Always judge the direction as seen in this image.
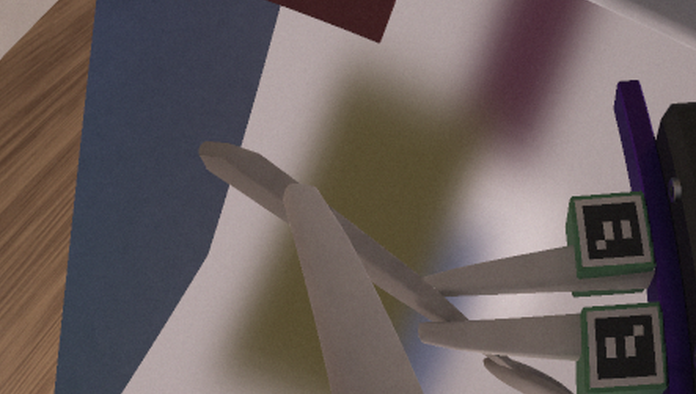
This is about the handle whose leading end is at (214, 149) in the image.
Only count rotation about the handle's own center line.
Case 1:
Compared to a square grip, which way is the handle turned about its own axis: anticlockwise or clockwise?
clockwise

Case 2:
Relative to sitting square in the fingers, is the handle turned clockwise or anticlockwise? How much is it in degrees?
25° clockwise
